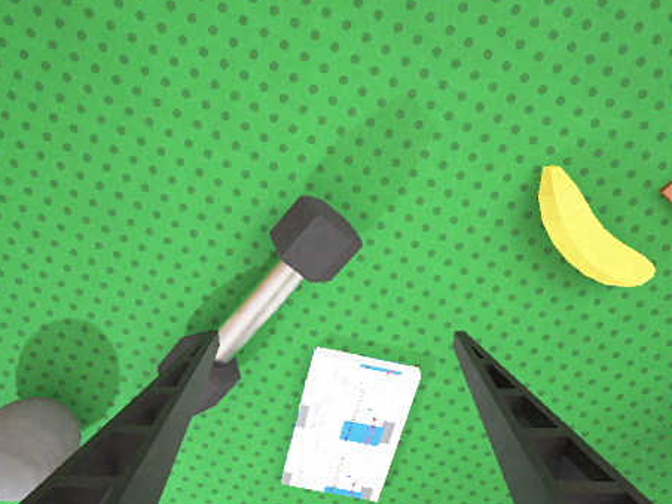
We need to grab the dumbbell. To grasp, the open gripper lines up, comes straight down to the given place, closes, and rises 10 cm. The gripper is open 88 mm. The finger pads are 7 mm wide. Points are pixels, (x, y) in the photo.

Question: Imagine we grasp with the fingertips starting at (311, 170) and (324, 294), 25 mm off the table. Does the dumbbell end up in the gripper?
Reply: No.
